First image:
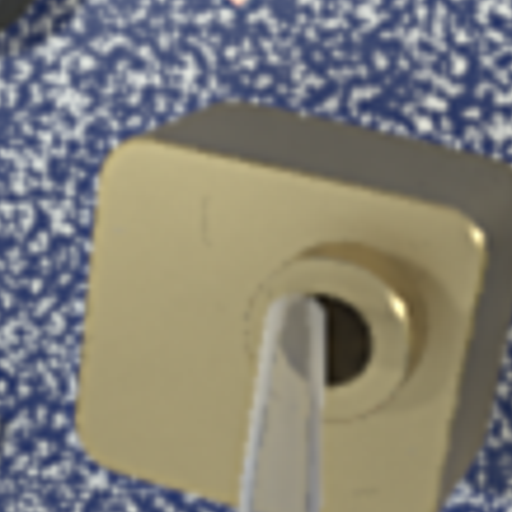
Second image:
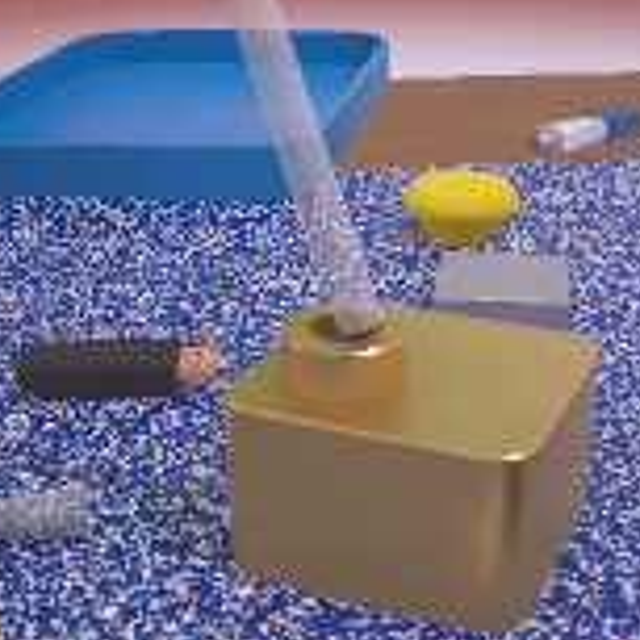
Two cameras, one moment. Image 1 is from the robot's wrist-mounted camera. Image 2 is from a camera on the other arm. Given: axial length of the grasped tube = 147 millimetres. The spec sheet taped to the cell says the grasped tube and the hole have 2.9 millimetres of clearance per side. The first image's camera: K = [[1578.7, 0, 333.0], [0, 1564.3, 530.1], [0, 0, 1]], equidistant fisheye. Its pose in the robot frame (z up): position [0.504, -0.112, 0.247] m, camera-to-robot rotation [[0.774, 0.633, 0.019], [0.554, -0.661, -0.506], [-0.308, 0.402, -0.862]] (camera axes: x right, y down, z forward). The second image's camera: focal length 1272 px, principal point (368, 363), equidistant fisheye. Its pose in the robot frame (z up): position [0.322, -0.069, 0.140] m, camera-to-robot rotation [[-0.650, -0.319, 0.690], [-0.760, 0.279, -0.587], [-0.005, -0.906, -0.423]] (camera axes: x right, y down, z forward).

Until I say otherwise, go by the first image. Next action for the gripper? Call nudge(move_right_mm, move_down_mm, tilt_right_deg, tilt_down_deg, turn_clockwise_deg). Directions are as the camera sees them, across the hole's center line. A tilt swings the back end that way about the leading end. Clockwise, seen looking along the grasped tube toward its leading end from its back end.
nudge(3.9, 3.0, -18, 1, 0)
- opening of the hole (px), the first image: (326, 341)
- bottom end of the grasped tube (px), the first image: (295, 322)
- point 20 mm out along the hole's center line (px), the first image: (277, 386)
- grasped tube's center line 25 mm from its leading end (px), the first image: (290, 379)
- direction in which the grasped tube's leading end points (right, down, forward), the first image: [0.00, -0.41, 0.91]
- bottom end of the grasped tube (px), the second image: (361, 324)
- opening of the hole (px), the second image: (345, 326)
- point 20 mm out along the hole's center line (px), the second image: (344, 224)
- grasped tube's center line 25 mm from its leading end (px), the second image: (318, 197)
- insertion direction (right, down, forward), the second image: [0.01, 0.91, 0.42]
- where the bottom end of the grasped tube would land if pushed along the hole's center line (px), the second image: (361, 334)
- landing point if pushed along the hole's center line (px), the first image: (299, 318)

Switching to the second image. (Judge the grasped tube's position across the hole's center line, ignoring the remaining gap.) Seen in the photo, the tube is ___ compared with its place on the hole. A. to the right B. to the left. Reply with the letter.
A
